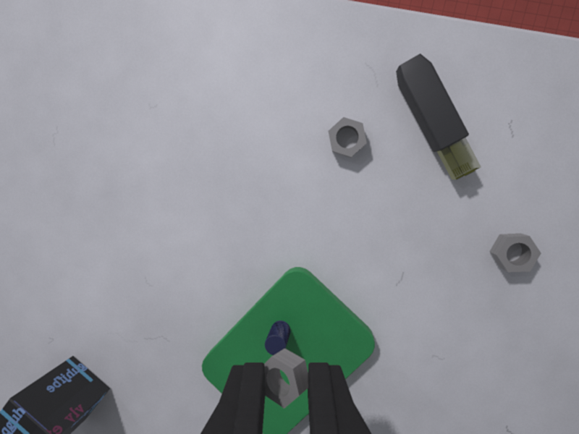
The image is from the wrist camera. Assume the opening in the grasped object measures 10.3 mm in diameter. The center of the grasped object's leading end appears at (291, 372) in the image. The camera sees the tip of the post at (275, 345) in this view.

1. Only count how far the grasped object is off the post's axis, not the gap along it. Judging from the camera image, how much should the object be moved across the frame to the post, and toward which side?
9.4 mm toward the left
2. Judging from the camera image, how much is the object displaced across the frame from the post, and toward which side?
9.4 mm toward the right
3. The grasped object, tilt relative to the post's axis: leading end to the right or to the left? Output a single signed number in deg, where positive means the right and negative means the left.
25.7
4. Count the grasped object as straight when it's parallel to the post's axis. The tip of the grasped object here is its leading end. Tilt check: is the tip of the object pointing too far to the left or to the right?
right
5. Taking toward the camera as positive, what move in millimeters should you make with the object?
-4.5 mm
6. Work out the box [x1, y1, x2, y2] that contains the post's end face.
[264, 335, 285, 355]
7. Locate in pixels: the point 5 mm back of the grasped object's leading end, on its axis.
(283, 378)
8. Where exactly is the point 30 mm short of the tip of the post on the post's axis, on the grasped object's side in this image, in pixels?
(261, 382)
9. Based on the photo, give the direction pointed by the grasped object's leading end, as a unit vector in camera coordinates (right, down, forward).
[0.56, -0.06, 0.83]
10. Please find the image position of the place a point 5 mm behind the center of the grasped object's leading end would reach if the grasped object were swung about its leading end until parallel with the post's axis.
(289, 379)
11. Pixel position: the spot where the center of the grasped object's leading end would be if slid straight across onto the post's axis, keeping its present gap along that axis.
(264, 374)
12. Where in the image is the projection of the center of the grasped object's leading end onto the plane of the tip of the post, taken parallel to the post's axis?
(298, 343)
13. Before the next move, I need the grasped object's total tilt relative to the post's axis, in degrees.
26.4°
